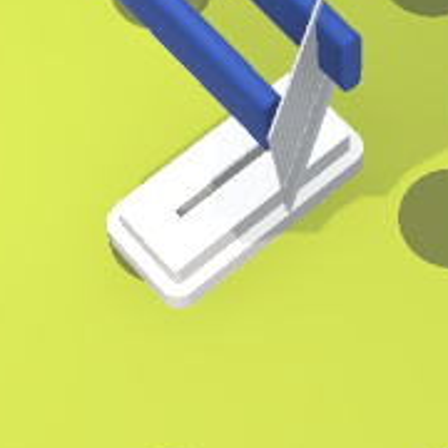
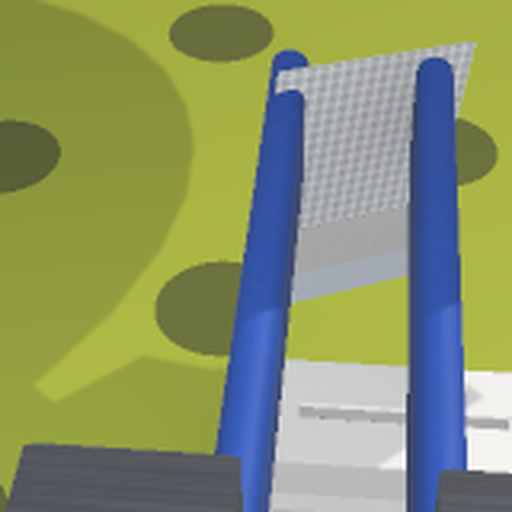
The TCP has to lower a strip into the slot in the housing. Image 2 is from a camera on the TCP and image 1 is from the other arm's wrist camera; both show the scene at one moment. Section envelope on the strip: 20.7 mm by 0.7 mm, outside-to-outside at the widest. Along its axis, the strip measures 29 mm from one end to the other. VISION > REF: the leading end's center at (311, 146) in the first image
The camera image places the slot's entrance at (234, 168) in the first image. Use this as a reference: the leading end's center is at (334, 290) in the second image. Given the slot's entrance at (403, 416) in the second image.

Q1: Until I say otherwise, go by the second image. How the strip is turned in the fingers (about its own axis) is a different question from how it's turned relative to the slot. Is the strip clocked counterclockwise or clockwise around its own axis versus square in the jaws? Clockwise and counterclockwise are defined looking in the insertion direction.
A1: Counterclockwise

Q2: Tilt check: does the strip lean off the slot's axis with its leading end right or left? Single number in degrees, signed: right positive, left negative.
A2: -6.3

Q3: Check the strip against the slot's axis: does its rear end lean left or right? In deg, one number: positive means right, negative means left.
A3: +6.3

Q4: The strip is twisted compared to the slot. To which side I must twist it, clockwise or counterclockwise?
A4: Clockwise

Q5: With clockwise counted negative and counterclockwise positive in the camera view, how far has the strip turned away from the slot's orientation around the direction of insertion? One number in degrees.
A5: +30.0°

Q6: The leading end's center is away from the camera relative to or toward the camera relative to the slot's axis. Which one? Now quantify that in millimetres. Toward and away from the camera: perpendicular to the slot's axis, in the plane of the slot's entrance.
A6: Away, 8.2 mm

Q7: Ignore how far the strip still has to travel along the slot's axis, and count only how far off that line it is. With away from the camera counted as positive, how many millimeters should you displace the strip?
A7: -8.2 mm

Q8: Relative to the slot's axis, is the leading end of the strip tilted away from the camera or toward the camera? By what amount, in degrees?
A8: Toward, 2.7°

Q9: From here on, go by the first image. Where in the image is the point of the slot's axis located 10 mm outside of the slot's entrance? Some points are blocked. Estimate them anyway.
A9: (230, 137)

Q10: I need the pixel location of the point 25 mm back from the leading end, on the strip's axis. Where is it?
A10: (297, 77)

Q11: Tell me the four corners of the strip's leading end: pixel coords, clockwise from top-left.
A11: (331, 82), (336, 83), (291, 211), (286, 209)

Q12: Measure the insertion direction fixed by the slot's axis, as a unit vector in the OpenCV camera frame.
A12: [0.01, 0.48, 0.88]

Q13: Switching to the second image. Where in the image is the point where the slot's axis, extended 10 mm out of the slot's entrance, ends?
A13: (410, 349)

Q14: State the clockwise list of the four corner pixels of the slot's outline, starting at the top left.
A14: (301, 404), (507, 417), (508, 427), (300, 414)

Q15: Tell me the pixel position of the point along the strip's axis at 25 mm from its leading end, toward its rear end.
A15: (373, 91)

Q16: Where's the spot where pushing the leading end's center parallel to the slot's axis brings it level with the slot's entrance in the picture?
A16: (331, 352)

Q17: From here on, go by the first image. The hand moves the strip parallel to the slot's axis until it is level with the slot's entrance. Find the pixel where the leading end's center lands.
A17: (313, 175)

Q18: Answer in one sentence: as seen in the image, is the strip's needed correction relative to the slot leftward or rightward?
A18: Its needed correction is leftward.

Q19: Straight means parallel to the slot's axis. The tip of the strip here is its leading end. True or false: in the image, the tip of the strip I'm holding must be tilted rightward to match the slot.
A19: False
